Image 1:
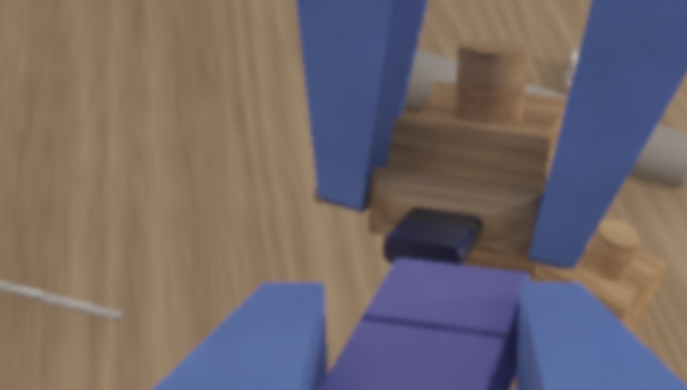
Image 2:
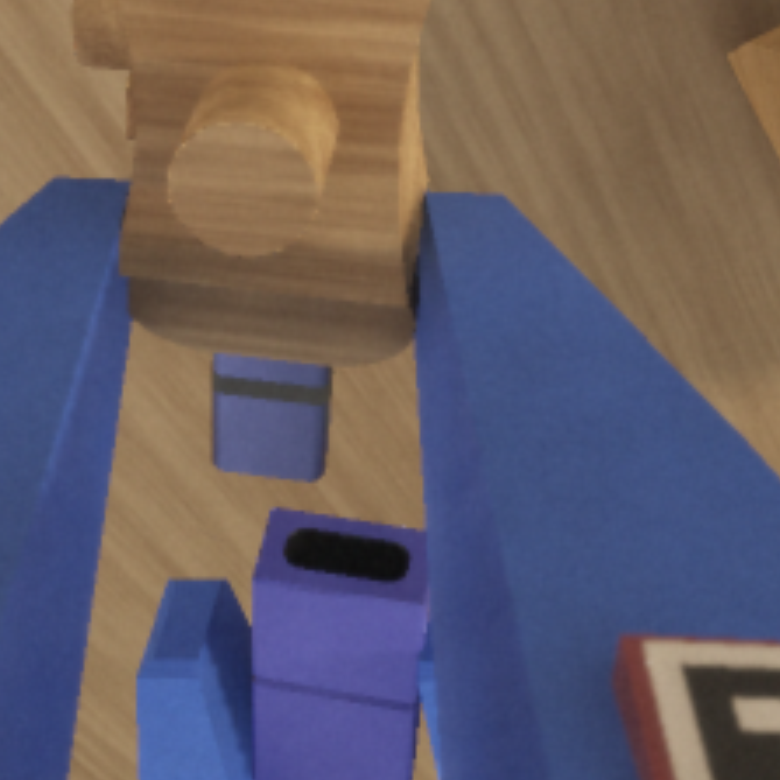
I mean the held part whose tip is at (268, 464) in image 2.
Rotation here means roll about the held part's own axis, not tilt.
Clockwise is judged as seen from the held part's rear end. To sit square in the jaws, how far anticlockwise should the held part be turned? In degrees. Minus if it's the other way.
8
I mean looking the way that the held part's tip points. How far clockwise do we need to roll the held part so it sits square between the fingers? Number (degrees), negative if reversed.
-8
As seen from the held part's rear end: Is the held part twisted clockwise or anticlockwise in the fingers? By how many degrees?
Clockwise, 8 deg
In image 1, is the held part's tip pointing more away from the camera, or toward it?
Toward
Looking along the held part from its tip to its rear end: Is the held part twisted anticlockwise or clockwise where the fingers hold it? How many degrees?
Anticlockwise, 8 deg
